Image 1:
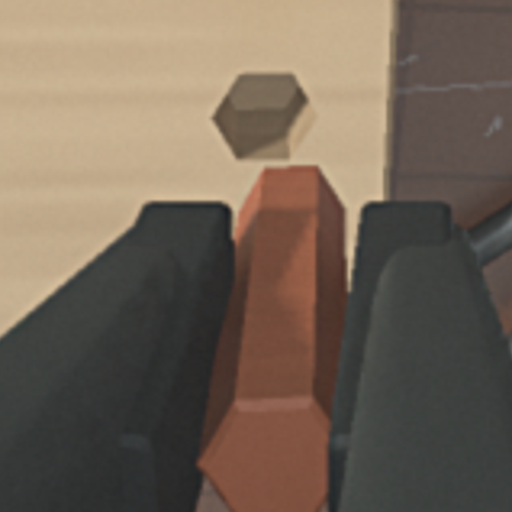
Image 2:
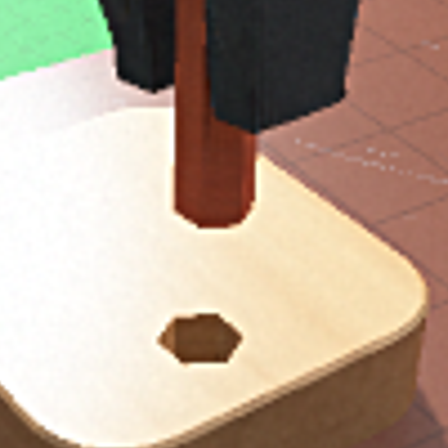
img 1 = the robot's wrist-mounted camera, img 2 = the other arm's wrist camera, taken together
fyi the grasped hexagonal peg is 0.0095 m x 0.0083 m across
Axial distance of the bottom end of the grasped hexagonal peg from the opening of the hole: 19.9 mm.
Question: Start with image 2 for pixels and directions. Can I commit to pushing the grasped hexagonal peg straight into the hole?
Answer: Not yet. Tilt the grasped hexagonal peg's rear end 6 deg to the near side, pivoting on its tip. Twist it 3 deg clockwise, as seen from its rear end. Move the grasped hexagonal peg 1.0 mm left and 1.5 mm to the far side. Then guide it straight in.
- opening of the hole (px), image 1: [265, 117]
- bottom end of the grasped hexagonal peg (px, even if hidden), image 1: [292, 208]
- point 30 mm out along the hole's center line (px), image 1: [276, 265]
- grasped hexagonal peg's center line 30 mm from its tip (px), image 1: [280, 388]
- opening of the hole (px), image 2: [200, 338]
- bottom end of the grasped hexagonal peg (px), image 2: [213, 212]
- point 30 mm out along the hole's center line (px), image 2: [206, 130]
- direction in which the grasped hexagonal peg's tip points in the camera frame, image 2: [0.01, 0.83, 0.56]
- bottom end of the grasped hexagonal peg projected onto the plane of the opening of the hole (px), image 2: [208, 346]
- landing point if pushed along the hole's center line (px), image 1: [282, 117]
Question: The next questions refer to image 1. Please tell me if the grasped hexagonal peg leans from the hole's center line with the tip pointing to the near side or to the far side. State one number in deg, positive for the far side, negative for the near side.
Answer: 4
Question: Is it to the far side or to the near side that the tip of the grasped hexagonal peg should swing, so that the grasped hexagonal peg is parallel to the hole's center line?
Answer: near side
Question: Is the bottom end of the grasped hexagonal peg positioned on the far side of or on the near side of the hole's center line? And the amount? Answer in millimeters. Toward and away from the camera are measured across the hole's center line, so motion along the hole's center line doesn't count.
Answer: far side, 0.3 mm
